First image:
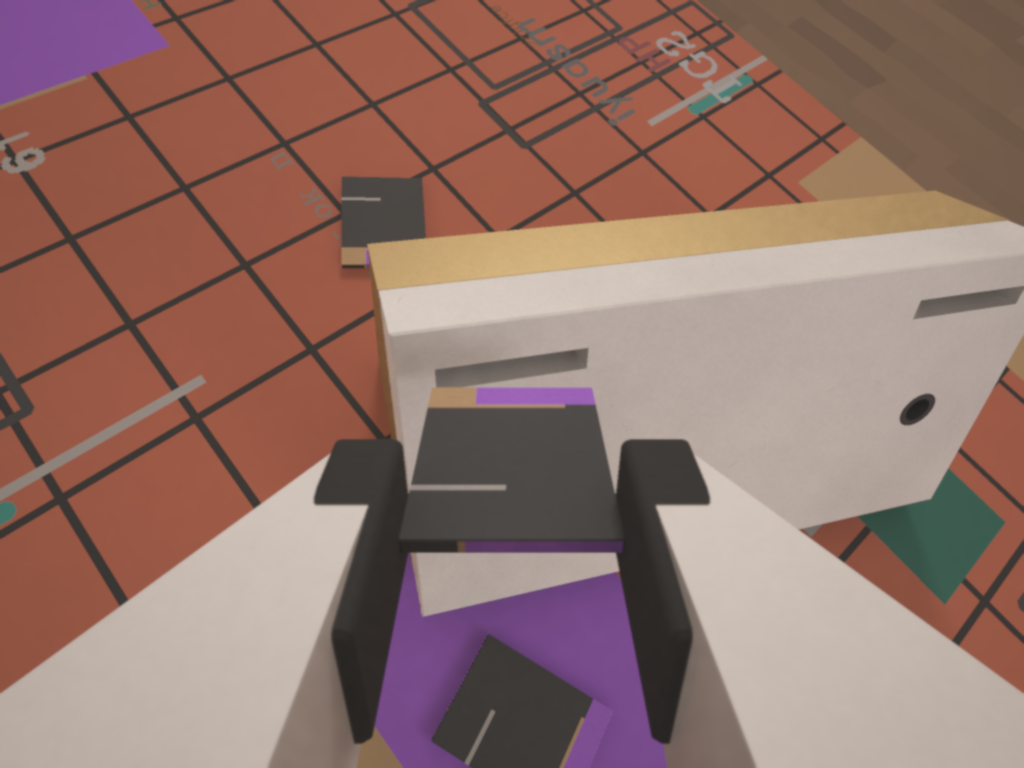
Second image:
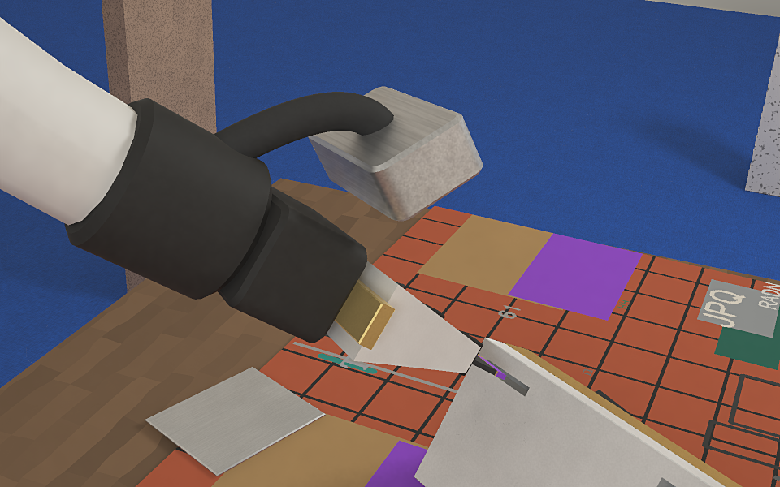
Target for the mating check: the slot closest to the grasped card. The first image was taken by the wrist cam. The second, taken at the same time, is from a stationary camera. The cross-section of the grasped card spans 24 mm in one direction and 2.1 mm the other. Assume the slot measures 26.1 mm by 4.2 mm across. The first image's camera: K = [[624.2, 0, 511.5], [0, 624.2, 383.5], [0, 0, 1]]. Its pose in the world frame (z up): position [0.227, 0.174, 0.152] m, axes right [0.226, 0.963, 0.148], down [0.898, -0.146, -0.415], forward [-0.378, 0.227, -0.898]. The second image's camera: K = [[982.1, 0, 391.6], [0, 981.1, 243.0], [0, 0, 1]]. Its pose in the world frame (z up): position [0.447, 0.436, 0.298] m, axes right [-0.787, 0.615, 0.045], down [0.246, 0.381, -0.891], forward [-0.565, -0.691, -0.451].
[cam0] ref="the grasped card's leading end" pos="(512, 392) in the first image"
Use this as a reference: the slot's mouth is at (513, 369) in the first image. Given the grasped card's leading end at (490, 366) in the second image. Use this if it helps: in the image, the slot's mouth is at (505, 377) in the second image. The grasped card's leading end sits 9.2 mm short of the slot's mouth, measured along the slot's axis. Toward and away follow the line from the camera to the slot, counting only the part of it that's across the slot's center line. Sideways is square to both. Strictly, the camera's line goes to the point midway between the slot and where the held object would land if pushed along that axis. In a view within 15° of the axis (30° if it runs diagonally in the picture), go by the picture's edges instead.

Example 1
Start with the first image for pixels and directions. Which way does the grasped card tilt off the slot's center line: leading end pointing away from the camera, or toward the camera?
away
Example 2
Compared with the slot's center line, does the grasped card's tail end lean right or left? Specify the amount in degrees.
left, 13°
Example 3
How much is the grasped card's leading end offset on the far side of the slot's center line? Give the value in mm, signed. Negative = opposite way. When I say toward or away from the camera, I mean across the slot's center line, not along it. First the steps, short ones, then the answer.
The first image: leading end at (512, 392), slot at (513, 369)
The second image: leading end at (490, 366), slot at (505, 377)
Let g be the gap along the axis, d the offset away from the first image's camera, and s the offset to the right in the first image
s ≈ -1.9 mm
In the first image it looks 3.1 mm out along the axis: 0.61 g + 0.8 d + 0.01 s = 3.1
In the second image it looks -2.9 mm across the axis (down is positive): 1.0 d - 0.09 s = -2.9
Solving: g = 9.1 mm, d = -3.1 mm
Answer: -3.1
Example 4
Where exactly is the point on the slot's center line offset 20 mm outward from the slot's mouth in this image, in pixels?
(552, 446)
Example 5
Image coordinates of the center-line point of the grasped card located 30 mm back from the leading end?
(512, 534)
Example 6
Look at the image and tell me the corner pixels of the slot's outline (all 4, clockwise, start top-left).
(434, 369), (588, 347), (586, 368), (436, 391)
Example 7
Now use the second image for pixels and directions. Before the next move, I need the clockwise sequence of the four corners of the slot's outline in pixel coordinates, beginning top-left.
(487, 358), (529, 387), (525, 396), (482, 367)
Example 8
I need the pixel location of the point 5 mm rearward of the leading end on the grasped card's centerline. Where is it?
(482, 362)
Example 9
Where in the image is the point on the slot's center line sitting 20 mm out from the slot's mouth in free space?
(477, 370)
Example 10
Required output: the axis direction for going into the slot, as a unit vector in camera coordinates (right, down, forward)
[0.65, 0.24, 0.72]
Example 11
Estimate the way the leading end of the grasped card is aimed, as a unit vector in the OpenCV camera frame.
[0.75, 0.42, 0.51]
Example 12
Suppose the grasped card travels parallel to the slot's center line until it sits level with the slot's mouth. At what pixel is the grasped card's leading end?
(503, 369)
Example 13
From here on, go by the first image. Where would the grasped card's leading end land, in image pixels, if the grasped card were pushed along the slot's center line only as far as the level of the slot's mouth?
(496, 360)
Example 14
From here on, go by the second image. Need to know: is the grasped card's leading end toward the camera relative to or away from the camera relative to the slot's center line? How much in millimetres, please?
away, 2.2 mm
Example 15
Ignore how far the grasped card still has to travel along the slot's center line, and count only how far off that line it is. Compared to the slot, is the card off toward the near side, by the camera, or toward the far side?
Toward the far side, 2.2 mm.
